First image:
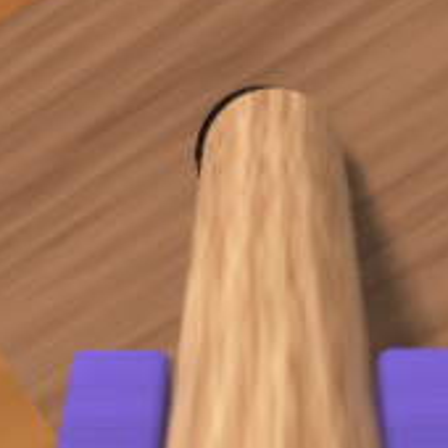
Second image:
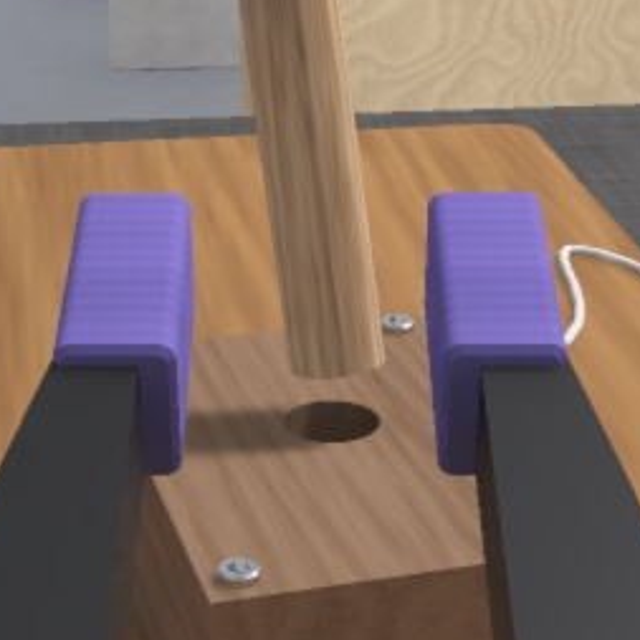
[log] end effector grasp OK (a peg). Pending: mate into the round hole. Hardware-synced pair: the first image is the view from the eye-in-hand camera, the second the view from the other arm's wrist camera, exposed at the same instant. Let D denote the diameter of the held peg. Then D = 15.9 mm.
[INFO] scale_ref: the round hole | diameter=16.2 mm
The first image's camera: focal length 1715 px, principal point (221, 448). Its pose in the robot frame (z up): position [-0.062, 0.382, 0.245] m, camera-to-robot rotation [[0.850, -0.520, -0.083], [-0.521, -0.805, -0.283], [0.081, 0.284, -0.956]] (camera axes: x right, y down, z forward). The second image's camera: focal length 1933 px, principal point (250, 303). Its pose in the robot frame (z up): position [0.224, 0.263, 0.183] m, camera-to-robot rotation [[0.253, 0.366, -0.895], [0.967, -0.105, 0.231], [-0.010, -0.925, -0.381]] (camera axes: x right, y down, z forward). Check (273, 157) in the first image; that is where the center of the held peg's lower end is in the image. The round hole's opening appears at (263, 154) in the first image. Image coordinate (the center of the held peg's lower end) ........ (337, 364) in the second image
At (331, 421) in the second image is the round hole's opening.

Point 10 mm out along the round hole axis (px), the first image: (272, 165)
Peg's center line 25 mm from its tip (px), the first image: (273, 229)
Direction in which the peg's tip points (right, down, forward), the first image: [0.03, -0.44, 0.90]
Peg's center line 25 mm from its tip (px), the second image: (318, 217)
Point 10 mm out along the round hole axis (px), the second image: (332, 366)
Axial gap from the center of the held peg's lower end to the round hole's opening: 11 mm
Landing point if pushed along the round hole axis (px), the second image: (337, 421)
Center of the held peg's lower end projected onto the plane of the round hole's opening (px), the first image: (263, 146)

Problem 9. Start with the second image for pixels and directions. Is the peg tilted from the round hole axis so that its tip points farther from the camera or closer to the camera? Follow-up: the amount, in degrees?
8° closer

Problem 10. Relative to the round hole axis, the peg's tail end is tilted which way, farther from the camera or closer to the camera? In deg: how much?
8° farther

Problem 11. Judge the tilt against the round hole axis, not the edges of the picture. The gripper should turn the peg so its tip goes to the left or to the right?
So the tip goes to the left.

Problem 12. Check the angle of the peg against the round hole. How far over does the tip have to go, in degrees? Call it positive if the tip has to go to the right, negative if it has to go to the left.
-8°

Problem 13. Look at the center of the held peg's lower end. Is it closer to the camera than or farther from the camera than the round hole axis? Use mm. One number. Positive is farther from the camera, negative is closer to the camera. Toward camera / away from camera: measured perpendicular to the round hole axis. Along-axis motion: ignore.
0

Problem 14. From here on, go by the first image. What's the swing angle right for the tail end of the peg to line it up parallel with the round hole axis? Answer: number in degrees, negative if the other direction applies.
6
